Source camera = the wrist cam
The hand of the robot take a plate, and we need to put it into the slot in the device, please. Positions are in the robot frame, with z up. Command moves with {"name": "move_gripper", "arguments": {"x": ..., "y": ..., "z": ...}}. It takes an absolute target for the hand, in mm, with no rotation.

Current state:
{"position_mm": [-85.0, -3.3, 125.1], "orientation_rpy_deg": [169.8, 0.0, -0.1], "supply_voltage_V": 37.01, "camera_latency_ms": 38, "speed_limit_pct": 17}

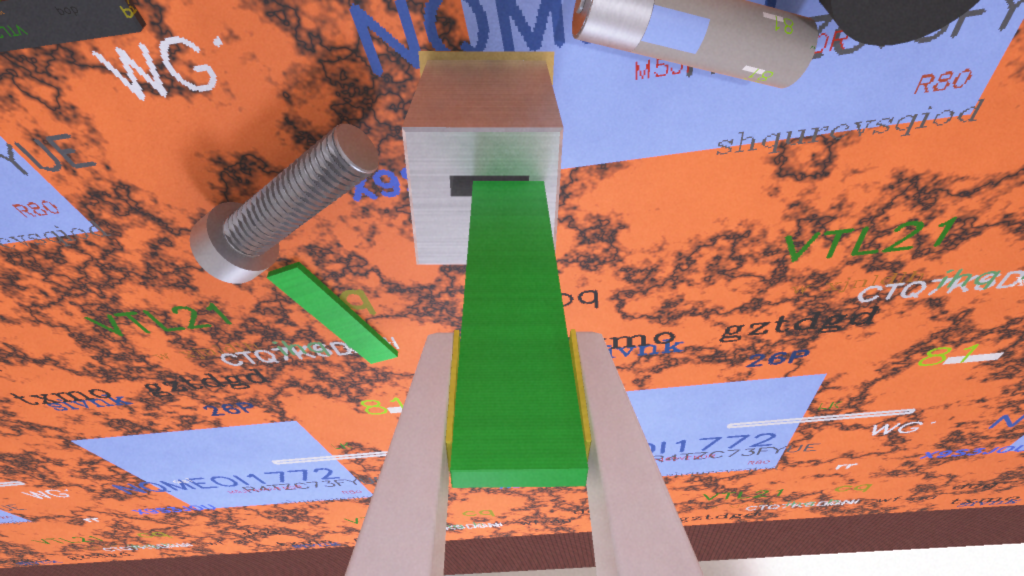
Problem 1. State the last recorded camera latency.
38 ms
